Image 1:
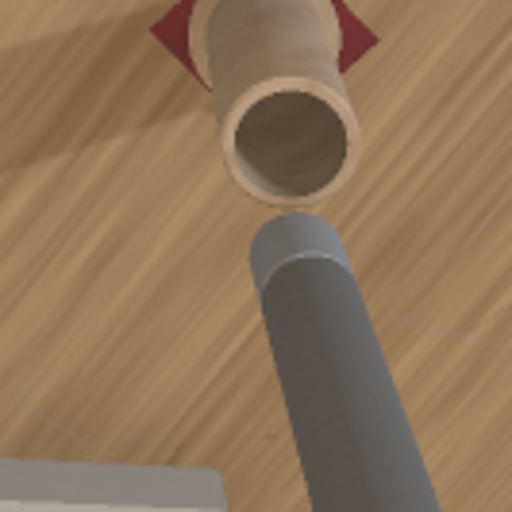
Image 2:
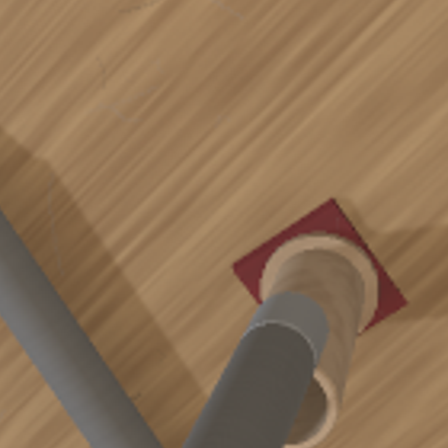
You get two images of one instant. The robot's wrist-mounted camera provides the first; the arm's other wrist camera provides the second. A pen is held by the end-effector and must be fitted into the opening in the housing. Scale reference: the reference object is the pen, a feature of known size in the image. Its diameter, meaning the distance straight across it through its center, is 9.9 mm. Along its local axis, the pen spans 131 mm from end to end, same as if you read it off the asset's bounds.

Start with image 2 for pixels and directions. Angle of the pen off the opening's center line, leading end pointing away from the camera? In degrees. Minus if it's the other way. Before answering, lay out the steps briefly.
If it were straight, the pen would be seen about 23° from end-on
It's seen about 22° from end-on
Its rear end leans 23 - 22 = 1° toward the camera, so its leading end points away from the camera
Final answer: +1
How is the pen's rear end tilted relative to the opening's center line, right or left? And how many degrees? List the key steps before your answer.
Leading end at x=291, y=325
30 mm back along its center line: x=249, y=414
If it were straight, that would be at x=259, y=423
The difference has a component of 12.3 px left
At about 8.84 px/mm, that's 12.3 / 8.84 = 1.4 mm
Its rear end leans asin(1.4 / 30) = 3° that way, so its leading end points right
Final answer: 3° left
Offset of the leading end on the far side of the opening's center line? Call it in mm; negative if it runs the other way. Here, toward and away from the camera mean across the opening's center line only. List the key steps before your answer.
Image 2: leading end at x=291, y=325, opening at x=284, y=405
Image 1: leading end at x=295, y=252, opening at x=291, y=144
Let g be the gap along the axis, d the offset away from image 2's camera, and s the offset to the right in image 2
s ≈ -2.2 mm
In image 2 it looks -10.3 mm out along the axis: 0.44 g + 0.9 d + 0.01 s = -10.3
In image 1 it looks 11.1 mm out along the axis: 0.31 g - 0.88 d - 0.36 s = 11.1
Solving: g = 0.3 mm, d = -11.6 mm
Final answer: -11.6
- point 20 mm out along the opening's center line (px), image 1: x=306, y=209
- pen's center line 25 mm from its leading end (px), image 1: x=326, y=352
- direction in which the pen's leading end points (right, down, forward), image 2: [0.27, -0.34, 0.90]
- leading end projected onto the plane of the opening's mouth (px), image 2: x=292, y=324
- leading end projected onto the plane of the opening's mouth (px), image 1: x=295, y=250
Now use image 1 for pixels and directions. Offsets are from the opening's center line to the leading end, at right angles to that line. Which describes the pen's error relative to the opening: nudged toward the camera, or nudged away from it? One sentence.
It's nudged away from the camera.
